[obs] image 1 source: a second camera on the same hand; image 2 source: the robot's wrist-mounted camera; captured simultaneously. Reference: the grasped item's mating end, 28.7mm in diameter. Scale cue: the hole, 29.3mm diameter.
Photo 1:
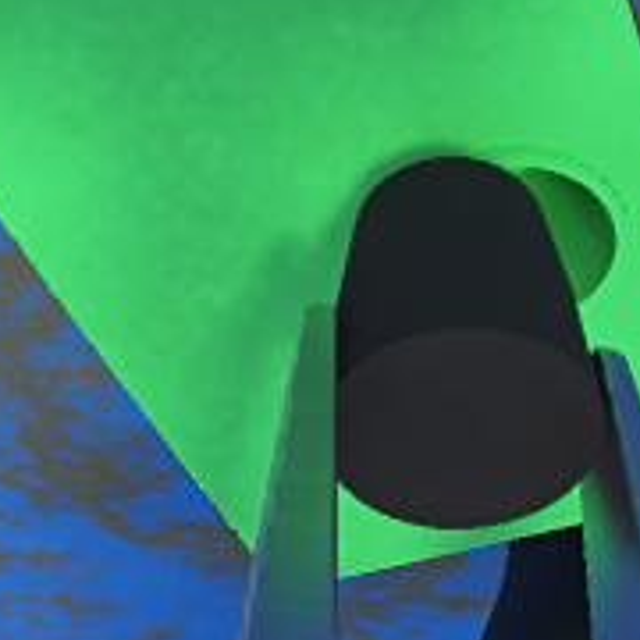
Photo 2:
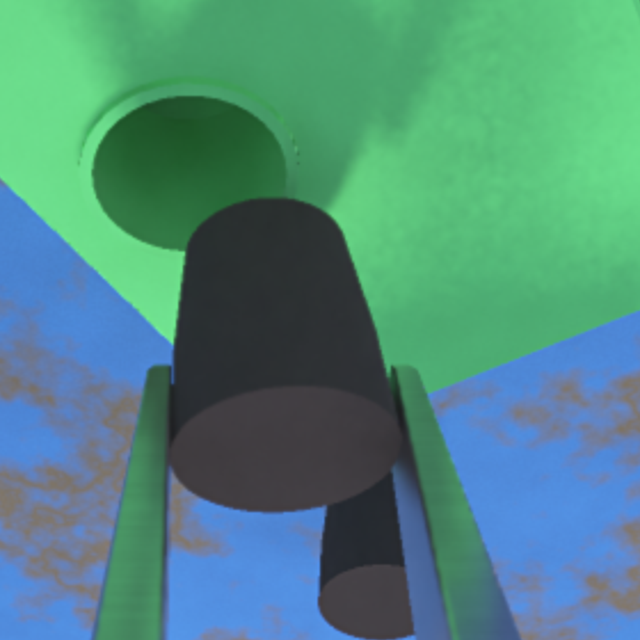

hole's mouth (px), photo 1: (511, 250)
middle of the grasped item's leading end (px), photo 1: (449, 236)
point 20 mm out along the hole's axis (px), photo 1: (524, 355)
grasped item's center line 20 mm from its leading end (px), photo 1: (457, 340)
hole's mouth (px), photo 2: (189, 179)
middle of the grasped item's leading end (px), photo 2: (265, 256)
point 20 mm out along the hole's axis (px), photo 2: (190, 271)
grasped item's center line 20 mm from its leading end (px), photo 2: (276, 361)
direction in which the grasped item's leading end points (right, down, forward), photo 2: [-0.04, -0.81, 0.59]
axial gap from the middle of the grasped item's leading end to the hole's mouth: 0.0089 m
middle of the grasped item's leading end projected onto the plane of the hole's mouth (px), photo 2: (262, 218)
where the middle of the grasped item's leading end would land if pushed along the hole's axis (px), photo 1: (446, 193)
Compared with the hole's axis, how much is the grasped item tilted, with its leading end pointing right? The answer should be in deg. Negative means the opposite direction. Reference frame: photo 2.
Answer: -1
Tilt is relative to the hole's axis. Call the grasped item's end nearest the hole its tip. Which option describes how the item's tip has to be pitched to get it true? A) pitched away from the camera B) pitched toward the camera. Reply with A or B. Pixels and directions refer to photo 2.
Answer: A
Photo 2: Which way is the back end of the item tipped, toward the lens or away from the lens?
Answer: Away from the lens
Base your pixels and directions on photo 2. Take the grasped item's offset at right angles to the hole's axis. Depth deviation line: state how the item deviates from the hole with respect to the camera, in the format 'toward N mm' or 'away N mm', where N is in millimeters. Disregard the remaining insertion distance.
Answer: away 8.4 mm
